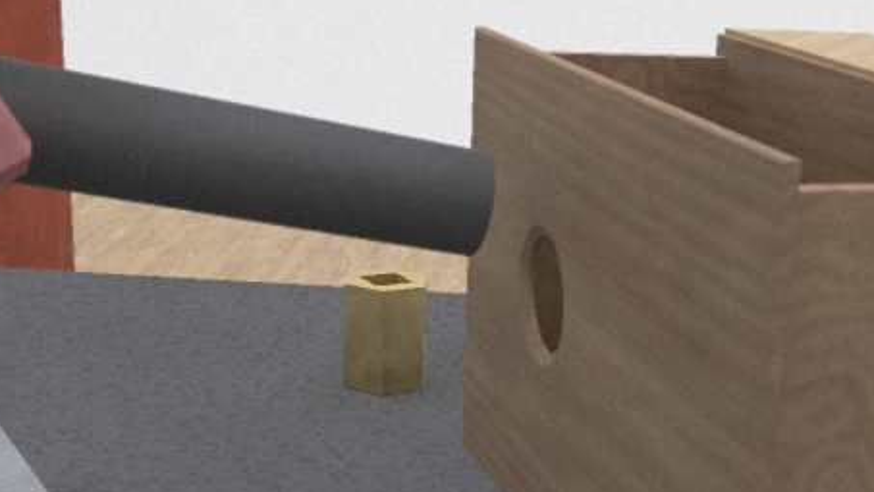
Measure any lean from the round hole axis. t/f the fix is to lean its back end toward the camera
false
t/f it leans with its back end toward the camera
true
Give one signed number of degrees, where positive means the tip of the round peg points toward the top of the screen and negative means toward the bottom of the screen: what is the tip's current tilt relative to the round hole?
-10
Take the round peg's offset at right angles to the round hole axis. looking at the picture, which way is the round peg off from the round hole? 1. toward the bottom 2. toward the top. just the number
2
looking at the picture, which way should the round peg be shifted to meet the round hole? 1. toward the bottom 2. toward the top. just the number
1
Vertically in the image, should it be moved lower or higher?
Lower
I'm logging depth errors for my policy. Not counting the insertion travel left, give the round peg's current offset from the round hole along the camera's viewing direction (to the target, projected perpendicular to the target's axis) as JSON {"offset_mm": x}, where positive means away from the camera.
{"offset_mm": -3.1}
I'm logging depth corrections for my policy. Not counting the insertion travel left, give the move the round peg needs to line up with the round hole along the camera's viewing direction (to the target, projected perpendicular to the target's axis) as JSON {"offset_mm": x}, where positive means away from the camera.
{"offset_mm": 3.1}
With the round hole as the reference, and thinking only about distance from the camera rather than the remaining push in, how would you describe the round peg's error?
Closer to the camera than the target
